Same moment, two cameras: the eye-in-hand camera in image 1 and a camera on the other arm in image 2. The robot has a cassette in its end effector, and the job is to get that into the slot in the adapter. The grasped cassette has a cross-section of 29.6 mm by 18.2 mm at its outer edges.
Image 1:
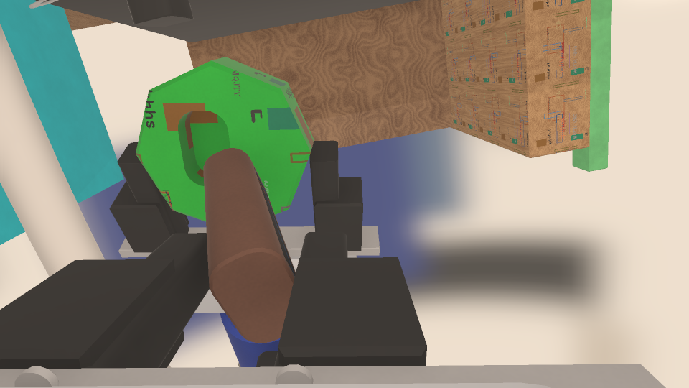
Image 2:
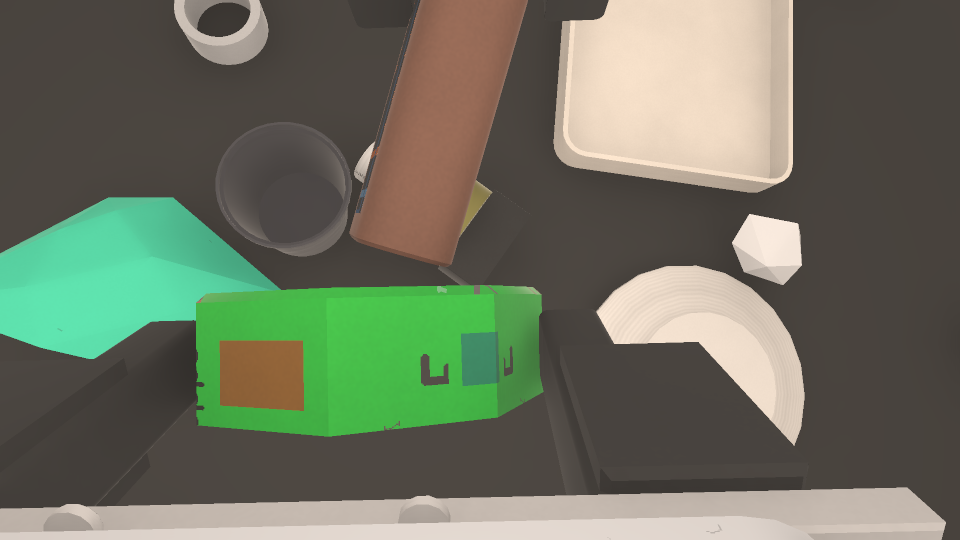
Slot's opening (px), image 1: (205, 150)
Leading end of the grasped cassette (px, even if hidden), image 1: (236, 183)
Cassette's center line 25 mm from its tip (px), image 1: (243, 213)
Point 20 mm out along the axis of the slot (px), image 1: (188, 166)
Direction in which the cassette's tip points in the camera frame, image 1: [-0.31, -0.44, 0.84]
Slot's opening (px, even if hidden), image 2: (347, 292)
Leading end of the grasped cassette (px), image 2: (396, 251)
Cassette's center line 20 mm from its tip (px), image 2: (425, 151)
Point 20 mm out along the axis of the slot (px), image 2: (345, 200)
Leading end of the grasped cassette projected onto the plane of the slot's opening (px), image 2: (397, 289)
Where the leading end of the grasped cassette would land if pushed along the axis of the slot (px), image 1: (241, 176)
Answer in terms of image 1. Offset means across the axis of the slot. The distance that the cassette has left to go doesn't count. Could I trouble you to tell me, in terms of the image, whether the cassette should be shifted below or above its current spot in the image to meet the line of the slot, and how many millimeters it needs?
Above, 11.3 mm
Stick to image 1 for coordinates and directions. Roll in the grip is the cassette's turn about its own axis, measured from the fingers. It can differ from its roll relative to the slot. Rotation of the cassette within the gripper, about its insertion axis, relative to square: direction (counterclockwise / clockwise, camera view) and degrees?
counterclockwise, 18.0°
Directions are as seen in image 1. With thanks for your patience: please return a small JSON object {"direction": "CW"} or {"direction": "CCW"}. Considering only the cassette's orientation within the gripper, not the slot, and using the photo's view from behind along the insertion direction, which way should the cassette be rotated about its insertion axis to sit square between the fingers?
{"direction": "CW"}
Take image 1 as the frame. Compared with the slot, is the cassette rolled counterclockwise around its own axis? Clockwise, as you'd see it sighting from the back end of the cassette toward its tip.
Yes
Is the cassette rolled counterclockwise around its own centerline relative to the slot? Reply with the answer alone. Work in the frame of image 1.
Yes
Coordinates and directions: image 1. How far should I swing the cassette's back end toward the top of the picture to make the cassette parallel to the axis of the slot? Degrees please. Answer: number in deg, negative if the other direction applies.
4.1
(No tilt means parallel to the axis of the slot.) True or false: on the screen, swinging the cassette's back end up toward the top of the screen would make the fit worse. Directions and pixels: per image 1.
False
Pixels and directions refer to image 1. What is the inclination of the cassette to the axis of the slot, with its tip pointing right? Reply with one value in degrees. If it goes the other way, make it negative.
-18.1
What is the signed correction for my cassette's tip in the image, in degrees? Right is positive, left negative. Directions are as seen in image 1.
18.1°
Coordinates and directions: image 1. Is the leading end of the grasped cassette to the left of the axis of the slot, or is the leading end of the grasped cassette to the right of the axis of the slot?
Right
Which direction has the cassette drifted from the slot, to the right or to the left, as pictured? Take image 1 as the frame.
It has drifted to the right.
